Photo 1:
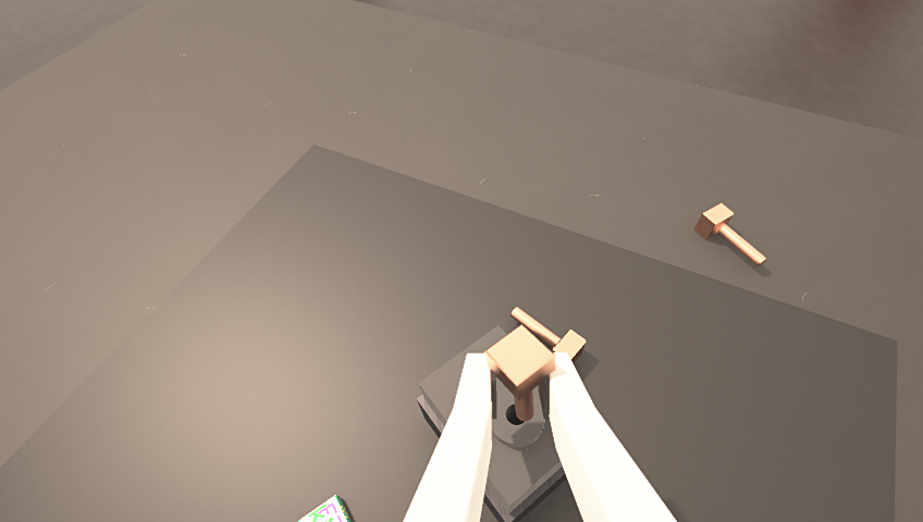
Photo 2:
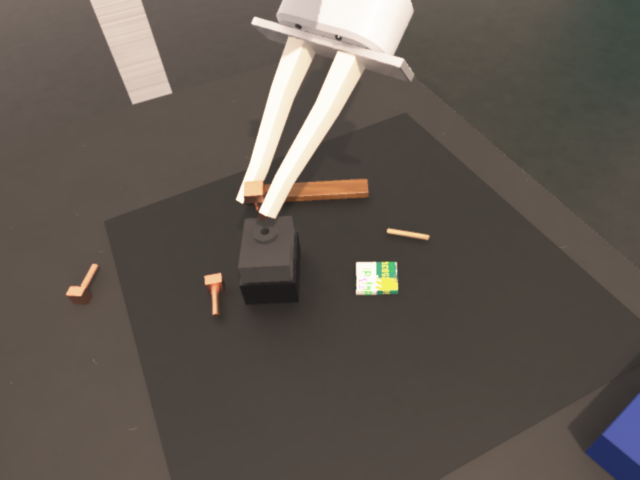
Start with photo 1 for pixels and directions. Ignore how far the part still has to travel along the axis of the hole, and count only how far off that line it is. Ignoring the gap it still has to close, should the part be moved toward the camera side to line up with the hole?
No
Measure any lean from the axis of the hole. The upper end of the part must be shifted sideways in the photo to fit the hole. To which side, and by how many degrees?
Right, 6°
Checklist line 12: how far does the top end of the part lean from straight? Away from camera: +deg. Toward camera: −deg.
7°
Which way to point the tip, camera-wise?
Away from the camera.
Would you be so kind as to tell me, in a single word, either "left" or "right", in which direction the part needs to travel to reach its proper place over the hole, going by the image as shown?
left
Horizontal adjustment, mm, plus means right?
-3 mm
